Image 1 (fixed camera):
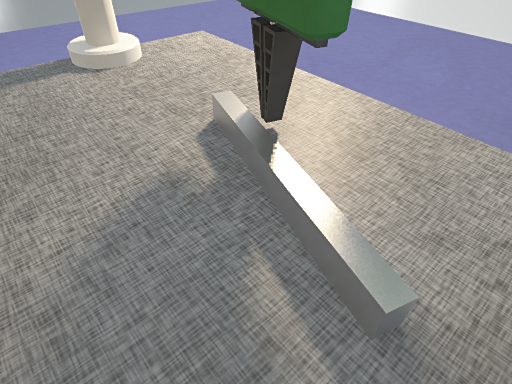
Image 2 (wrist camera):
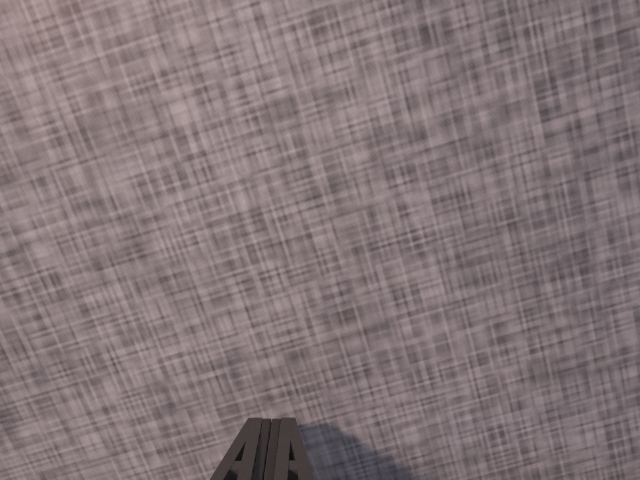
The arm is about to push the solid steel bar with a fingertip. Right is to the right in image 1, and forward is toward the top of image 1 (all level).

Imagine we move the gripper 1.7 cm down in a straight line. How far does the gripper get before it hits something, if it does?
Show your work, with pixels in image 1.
Path of the gripper's tip: [271, 118] to [270, 134]
Height above the table: 0.8 cm to -0.9 cm
After 0.9 cm, a finger hits the table at [278, 125].
Answer: About 0.9 cm
